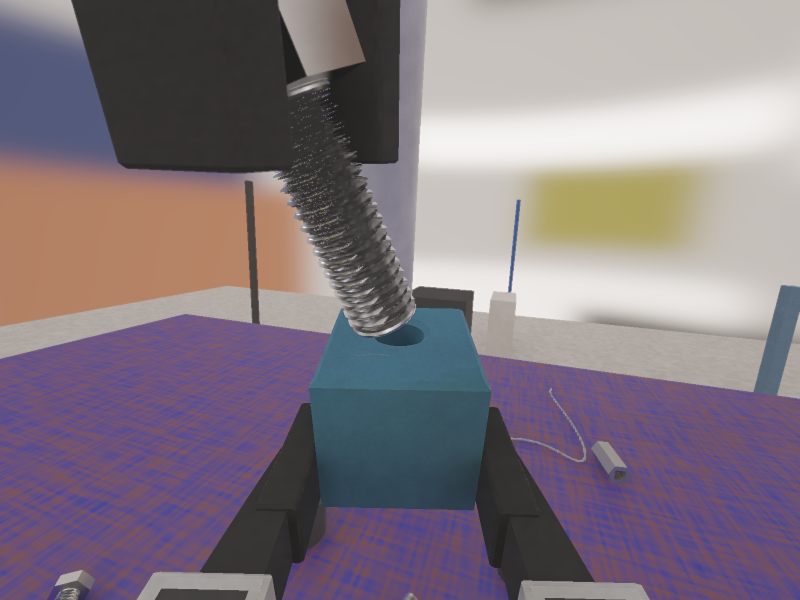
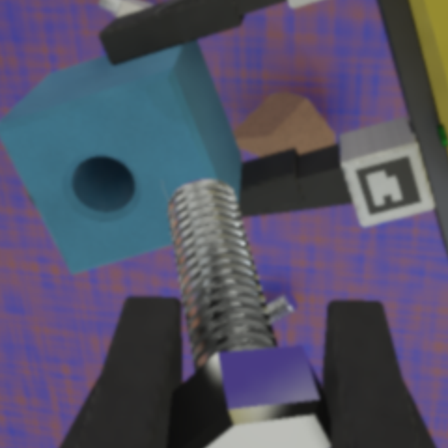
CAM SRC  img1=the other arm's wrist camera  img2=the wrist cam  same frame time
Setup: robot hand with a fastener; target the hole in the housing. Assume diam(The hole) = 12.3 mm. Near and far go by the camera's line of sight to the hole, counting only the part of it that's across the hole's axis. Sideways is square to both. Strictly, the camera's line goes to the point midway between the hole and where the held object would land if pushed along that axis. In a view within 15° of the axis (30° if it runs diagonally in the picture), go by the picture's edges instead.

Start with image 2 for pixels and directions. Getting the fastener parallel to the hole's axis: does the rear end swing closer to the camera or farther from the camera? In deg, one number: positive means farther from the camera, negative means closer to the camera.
-11
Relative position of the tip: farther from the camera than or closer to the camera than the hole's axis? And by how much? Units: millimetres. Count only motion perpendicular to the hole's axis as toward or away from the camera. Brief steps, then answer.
Image 2: tip at x=201, y=202, hole at x=101, y=187
Image 1: tip at x=384, y=316, hole at x=399, y=330
Let g be the gap along the axis, d the offset away from image 2's camera, and s the offset to the right in image 2
s ≈ 17.5 mm
In image 2 it looks -4.7 mm out along the axis: 0.51 g + 0.85 d - 0.12 s = -4.7
In image 1 it looks 2.2 mm out along the axis: 0.88 g + 0.31 d - 0.36 s = 2.2
Solving: g = 13.6 mm, d = -11.2 mm
Answer: closer, 11.2 mm
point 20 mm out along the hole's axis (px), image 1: x=400, y=250
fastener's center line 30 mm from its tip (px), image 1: x=303, y=137
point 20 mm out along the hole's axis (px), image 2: x=72, y=244
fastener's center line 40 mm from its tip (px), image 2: x=253, y=431
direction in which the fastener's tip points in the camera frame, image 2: [-0.25, -0.59, 0.76]
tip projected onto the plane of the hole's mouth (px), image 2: x=208, y=167
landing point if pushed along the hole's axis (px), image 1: x=384, y=382
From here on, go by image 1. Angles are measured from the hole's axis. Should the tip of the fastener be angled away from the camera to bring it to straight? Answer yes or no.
no
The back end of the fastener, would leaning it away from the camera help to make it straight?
Yes
